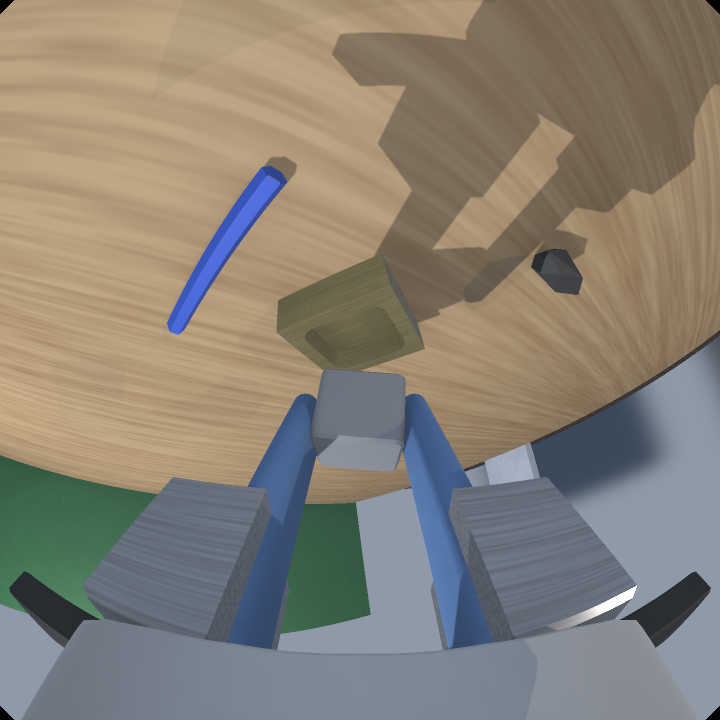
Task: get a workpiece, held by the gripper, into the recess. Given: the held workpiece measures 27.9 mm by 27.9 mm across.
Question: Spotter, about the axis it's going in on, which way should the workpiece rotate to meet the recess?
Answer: Counterclockwise
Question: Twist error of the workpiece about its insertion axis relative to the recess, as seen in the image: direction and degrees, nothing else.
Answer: clockwise 24.6°
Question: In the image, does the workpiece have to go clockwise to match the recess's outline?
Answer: No.
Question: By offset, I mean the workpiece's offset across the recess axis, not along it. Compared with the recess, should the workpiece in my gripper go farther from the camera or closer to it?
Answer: It should go farther from the camera.
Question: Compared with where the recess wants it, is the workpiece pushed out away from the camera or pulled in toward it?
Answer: Pulled in
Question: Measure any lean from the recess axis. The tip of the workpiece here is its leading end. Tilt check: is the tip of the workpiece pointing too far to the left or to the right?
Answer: right
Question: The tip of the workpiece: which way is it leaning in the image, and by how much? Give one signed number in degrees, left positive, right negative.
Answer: -11.8°
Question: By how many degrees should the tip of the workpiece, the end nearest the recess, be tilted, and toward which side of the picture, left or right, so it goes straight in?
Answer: 11.8° to the left
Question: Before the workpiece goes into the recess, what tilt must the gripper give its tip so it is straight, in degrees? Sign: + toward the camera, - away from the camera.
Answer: +7.6°
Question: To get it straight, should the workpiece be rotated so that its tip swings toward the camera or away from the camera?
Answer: Toward the camera
